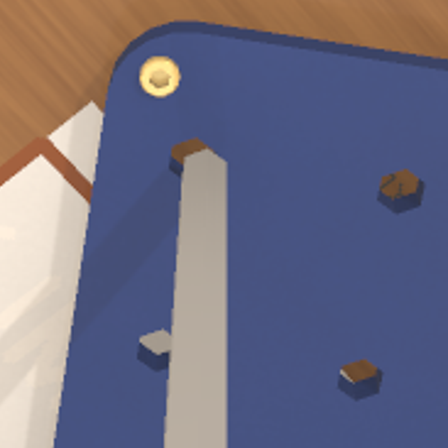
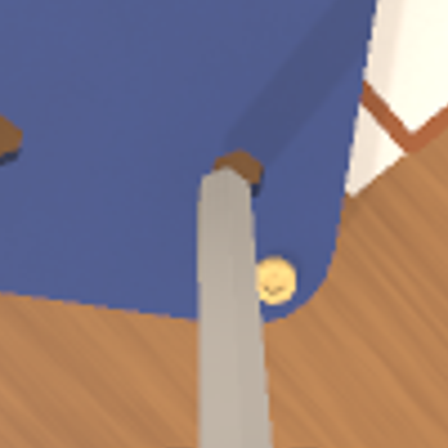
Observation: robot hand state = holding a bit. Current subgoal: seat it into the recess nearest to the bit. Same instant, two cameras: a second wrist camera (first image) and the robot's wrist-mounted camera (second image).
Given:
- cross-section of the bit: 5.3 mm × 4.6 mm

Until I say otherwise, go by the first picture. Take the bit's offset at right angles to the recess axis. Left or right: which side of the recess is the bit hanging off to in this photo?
right
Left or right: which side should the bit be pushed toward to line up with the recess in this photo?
left
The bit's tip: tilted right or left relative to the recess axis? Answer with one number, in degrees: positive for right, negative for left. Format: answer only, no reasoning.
1
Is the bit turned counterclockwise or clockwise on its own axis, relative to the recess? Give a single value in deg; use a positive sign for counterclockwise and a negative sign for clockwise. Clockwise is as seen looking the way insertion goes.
1
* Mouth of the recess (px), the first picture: (192, 160)
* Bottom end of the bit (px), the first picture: (204, 169)
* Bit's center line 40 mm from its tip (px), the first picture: (197, 371)
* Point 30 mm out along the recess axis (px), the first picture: (189, 297)
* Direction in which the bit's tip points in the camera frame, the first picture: [0.03, -0.29, 0.96]
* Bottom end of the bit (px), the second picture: (223, 192)
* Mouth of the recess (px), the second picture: (237, 177)
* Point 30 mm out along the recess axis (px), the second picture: (241, 303)
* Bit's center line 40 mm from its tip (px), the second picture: (231, 382)
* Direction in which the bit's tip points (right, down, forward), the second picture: [-0.03, -0.14, 0.99]
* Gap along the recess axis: 3 mm
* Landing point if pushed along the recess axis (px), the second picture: (223, 181)
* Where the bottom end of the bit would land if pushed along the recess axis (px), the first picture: (204, 157)
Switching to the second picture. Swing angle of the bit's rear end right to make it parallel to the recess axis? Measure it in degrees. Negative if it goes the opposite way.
-1
